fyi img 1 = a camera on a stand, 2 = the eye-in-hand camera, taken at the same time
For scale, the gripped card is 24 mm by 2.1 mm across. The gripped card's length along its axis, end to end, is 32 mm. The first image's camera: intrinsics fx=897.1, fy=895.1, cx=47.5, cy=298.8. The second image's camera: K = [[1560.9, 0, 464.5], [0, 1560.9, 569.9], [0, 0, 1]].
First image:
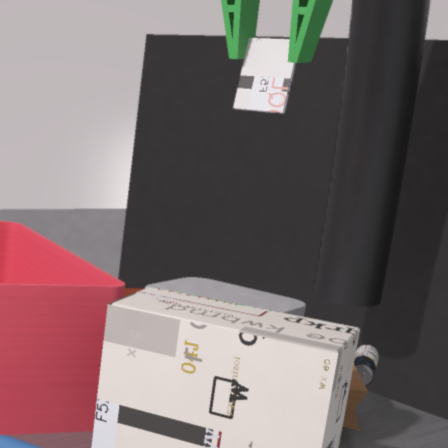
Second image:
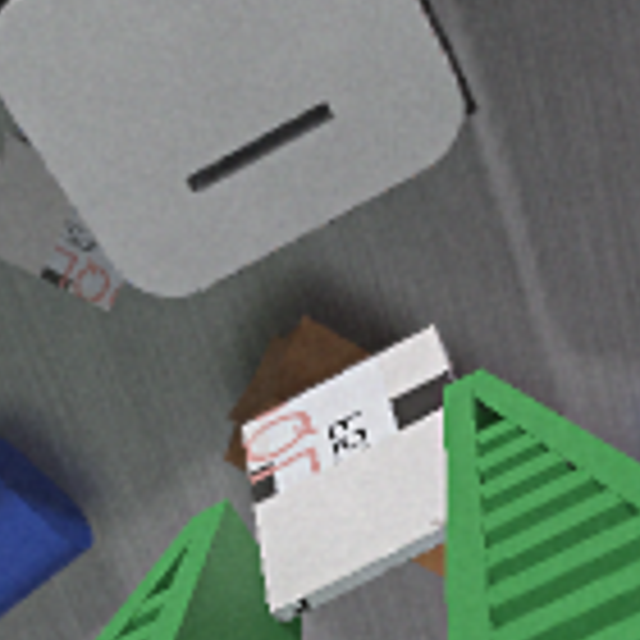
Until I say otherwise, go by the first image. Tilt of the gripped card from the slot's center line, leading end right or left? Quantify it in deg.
Left, 4°

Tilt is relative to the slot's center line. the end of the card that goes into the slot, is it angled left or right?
left

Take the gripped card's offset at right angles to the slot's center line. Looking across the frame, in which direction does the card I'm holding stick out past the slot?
To the left.

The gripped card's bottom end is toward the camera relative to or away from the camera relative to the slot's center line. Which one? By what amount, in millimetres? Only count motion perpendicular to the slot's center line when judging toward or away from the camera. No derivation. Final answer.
Away, 10.3 mm

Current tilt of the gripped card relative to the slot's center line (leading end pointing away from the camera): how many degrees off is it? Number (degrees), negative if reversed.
-10
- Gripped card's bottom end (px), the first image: (258, 110)
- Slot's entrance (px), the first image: (237, 292)
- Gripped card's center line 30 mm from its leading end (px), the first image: (273, 43)
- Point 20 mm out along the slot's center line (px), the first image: (243, 249)
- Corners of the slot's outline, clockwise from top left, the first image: (211, 287), (215, 286), (264, 298), (261, 299)
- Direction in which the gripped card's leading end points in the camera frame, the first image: [-0.21, 0.98, 0.08]
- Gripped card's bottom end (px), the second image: (341, 382)
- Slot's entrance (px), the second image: (259, 148)
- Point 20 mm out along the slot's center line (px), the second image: (257, 186)
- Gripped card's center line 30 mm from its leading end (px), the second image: (381, 550)
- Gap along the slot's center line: 81.2 mm
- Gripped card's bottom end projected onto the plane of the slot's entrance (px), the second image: (324, 173)
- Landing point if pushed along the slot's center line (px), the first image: (232, 287)

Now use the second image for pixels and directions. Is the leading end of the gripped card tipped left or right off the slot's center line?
Left

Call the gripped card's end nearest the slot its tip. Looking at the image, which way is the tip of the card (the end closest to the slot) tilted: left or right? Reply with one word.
left

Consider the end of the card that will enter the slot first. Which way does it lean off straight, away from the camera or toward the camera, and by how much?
Toward the camera, 9°

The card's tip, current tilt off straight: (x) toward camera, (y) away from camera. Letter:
x
